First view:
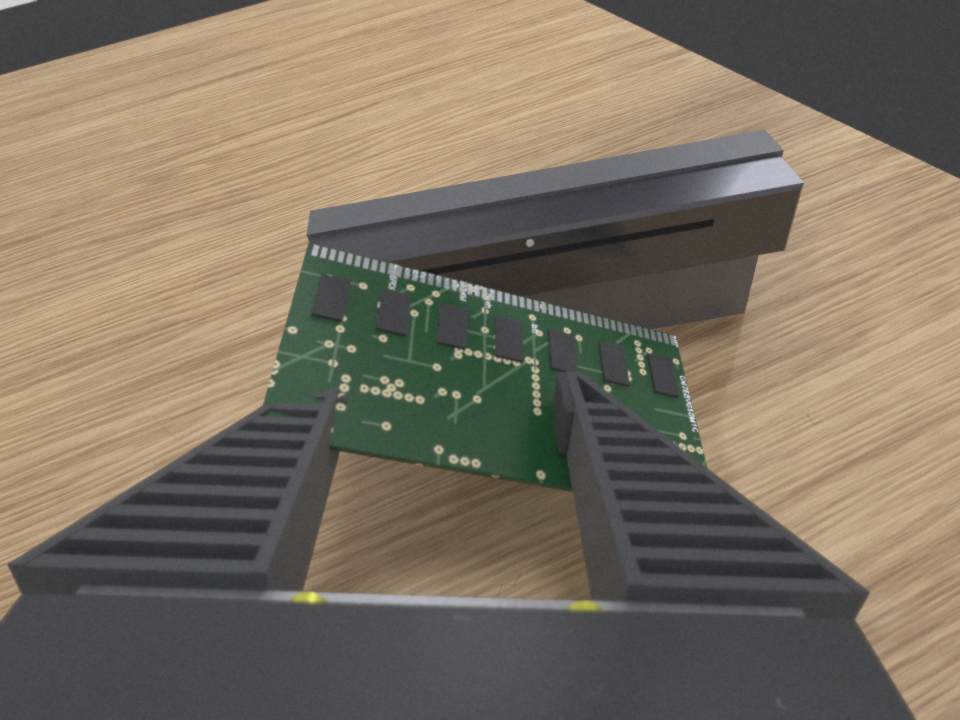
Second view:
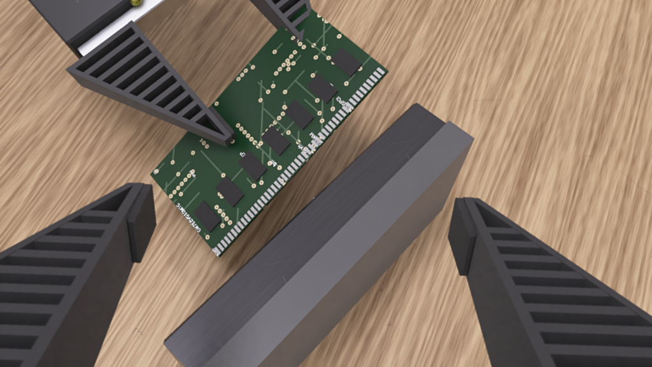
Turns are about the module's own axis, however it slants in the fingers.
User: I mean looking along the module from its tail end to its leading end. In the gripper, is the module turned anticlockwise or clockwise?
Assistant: Clockwise
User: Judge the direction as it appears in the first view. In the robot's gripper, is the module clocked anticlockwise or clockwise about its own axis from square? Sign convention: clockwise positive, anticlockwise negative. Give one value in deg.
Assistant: 16
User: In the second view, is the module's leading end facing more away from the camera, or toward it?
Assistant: Toward
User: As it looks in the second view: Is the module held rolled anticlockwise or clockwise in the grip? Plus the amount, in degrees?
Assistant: Anticlockwise, 16°
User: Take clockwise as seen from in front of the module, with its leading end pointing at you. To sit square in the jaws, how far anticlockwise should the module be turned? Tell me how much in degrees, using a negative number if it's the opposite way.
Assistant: -16
